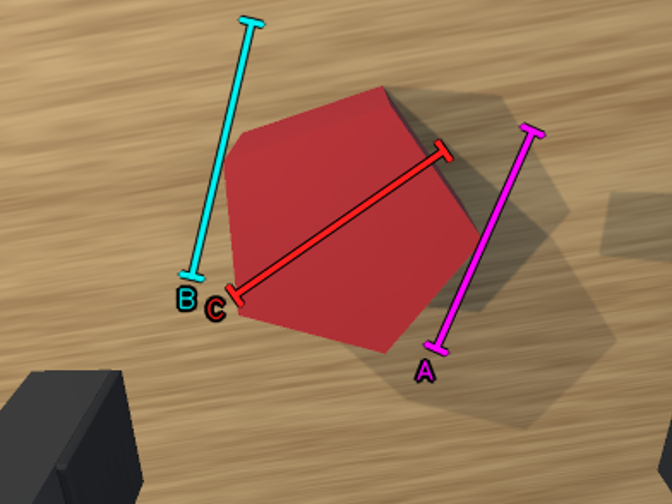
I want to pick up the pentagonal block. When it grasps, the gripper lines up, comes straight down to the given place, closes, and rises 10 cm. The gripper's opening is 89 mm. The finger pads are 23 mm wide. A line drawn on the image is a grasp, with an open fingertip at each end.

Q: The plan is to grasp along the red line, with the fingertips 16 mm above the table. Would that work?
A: Yes
